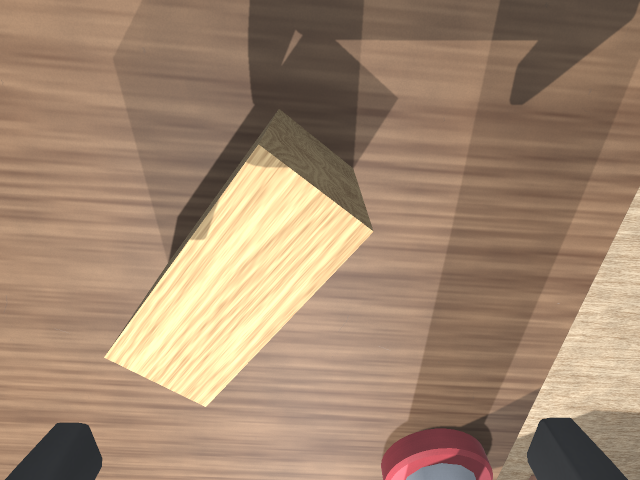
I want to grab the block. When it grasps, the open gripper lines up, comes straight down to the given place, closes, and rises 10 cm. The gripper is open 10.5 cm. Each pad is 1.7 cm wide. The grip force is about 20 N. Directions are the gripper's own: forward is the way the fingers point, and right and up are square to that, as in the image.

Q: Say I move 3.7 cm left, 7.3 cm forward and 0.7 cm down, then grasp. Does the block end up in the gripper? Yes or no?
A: Yes

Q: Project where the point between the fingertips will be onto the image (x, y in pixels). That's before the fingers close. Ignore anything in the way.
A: [228, 289]

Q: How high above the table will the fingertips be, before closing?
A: 7.2 cm

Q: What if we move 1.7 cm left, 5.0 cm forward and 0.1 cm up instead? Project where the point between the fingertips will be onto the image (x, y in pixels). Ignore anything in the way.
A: [267, 309]

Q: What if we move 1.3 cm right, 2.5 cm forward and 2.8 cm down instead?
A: [355, 424]
